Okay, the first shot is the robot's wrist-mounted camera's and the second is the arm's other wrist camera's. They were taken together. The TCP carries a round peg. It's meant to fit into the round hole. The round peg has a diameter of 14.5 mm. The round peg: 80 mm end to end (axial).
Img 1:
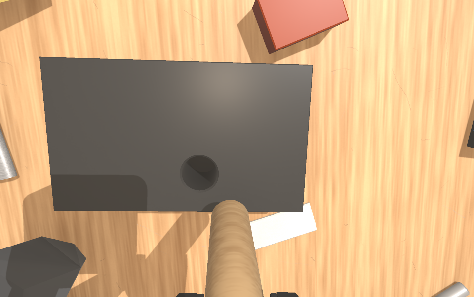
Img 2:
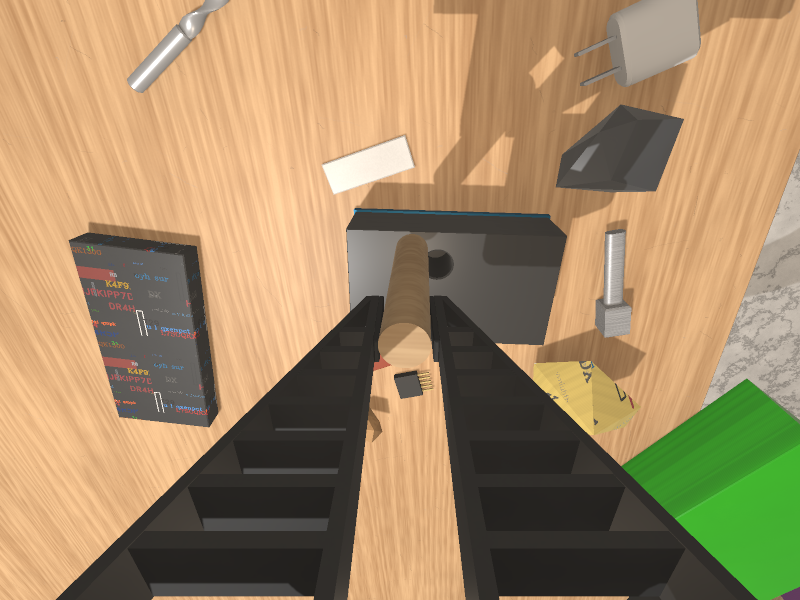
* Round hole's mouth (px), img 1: (199, 173)
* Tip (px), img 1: (230, 217)
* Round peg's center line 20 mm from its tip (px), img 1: (231, 243)
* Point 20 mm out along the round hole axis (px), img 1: (195, 189)
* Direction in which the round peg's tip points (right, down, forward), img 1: [-0.05, -0.22, 0.97]
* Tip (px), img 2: (411, 249)
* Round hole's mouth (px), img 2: (437, 264)
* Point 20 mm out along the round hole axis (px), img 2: (439, 281)
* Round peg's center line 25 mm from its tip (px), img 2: (410, 270)
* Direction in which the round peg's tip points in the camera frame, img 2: [0.04, -0.44, 0.89]
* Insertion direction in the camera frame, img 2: [0.03, -0.46, 0.89]
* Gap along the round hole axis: 15 mm
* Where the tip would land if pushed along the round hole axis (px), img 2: (412, 238)
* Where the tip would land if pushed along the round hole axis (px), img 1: (229, 203)
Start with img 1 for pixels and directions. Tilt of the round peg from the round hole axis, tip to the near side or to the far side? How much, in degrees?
1° to the near side
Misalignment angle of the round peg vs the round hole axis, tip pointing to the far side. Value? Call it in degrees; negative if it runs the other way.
-1
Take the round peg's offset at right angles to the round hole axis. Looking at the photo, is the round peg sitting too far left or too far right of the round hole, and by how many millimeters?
Too far right, 14 mm
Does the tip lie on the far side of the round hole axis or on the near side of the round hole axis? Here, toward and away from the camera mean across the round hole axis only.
Far side
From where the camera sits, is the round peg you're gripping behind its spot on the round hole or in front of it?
Behind
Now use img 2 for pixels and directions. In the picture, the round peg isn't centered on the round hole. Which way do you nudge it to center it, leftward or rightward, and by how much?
Rightward, 12 mm
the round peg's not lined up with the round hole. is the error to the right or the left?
to the left
